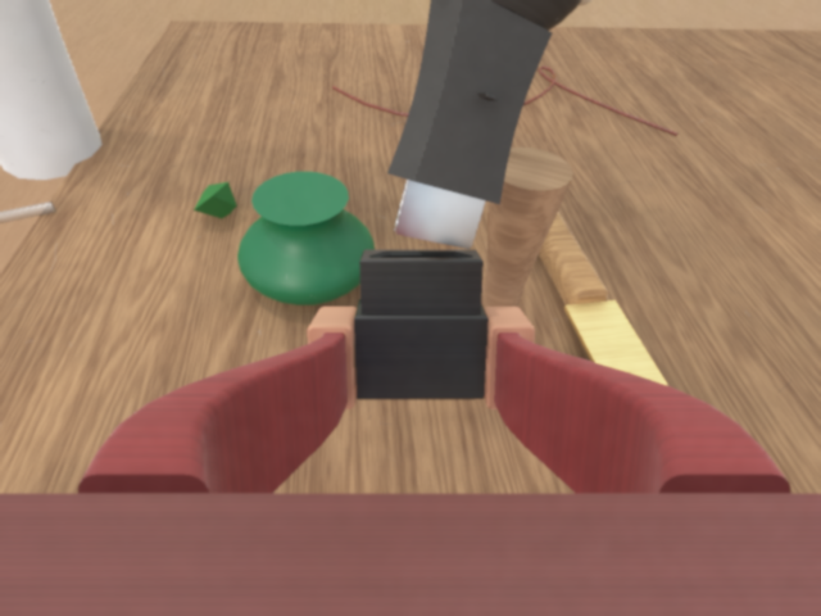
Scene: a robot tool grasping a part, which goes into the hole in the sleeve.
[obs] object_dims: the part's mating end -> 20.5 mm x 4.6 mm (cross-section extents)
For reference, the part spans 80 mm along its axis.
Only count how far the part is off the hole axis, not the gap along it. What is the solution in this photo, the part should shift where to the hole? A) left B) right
A

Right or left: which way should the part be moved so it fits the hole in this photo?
left

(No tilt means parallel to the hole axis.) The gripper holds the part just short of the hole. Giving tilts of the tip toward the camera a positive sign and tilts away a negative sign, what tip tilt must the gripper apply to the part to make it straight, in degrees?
-5°

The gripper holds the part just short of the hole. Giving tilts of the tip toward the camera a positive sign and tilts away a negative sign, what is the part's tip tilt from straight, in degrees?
+5°

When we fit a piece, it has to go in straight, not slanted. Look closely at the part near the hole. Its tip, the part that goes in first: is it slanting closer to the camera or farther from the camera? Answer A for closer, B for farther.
A

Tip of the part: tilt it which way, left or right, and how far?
15° to the right
